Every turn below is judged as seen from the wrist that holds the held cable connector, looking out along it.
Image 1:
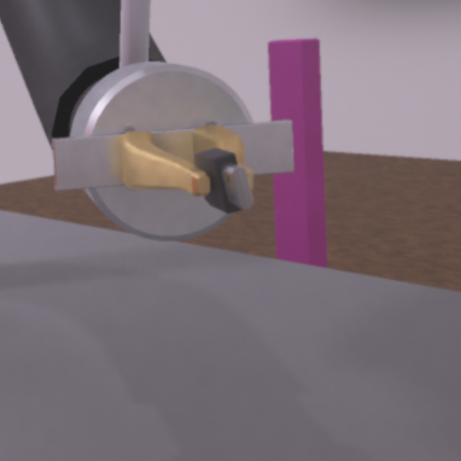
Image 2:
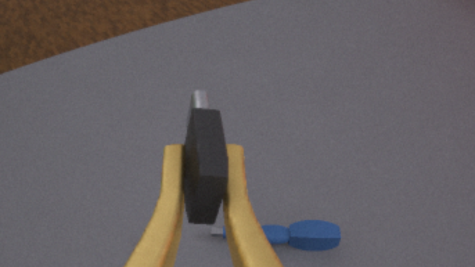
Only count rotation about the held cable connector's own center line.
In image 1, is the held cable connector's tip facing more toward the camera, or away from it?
Toward
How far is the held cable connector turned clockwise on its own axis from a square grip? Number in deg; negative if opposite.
10.7
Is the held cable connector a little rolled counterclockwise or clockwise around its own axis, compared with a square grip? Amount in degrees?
Clockwise, 10.7 deg
